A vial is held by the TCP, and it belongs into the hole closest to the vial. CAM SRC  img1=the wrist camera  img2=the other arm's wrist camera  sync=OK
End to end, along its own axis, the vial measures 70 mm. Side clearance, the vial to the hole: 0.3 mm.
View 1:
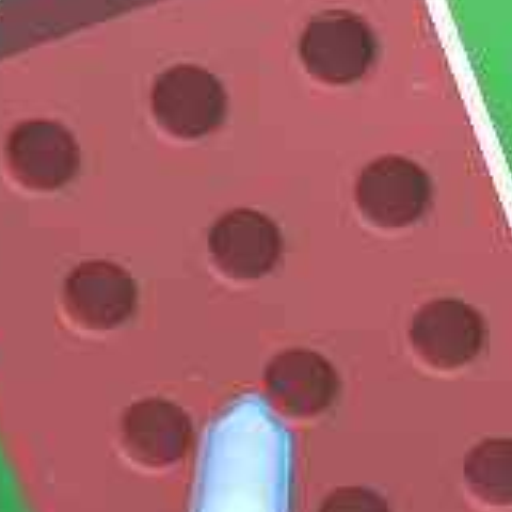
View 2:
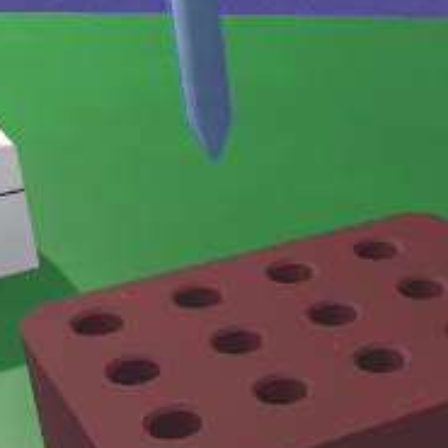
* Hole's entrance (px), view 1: (243, 249)
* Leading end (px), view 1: (249, 403)
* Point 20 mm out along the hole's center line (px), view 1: (240, 324)
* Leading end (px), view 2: (214, 158)
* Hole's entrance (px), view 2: (238, 339)
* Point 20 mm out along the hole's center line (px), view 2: (227, 248)
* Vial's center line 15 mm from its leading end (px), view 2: (204, 81)
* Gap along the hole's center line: 38 mm
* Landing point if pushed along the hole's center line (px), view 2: (235, 336)
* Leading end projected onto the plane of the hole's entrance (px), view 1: (252, 245)
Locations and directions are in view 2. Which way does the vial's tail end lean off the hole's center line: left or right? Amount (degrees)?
0.7 deg left
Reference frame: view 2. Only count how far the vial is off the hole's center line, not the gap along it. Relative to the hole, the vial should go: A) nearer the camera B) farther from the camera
A
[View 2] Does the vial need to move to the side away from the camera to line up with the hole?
No
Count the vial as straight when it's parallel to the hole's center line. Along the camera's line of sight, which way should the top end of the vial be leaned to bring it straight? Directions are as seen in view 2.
Away from the camera
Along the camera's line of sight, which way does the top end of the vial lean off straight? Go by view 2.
Toward the camera
